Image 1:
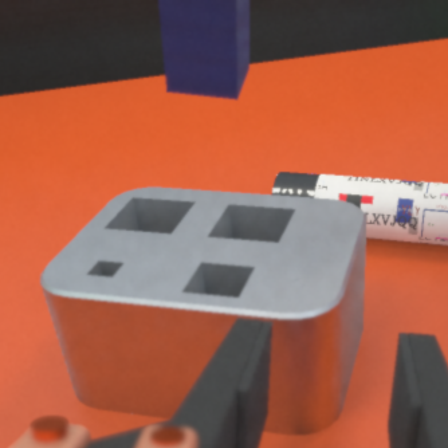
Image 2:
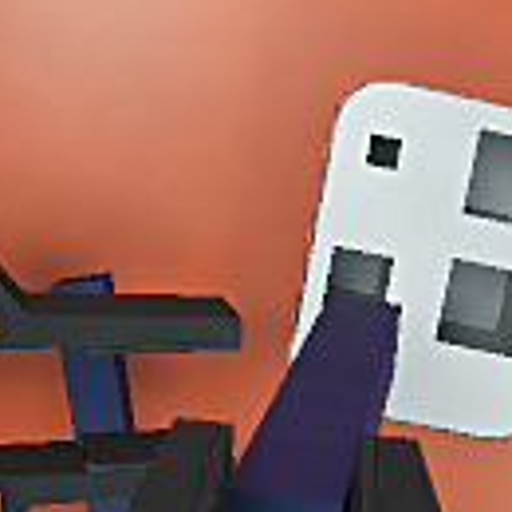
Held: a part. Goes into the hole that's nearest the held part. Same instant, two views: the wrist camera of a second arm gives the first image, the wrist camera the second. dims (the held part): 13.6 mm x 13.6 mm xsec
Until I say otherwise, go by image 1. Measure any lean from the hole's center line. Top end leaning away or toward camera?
toward
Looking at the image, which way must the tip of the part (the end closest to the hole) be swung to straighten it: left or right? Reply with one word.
right
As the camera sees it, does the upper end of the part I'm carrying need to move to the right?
No
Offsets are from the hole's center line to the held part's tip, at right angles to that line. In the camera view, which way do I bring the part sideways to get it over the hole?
To the left
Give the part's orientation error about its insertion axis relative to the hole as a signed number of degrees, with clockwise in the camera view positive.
-6.3°
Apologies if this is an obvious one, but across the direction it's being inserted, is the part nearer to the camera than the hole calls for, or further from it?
nearer
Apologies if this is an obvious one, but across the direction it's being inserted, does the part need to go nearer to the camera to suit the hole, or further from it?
further
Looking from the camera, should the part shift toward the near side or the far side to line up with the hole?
Far side
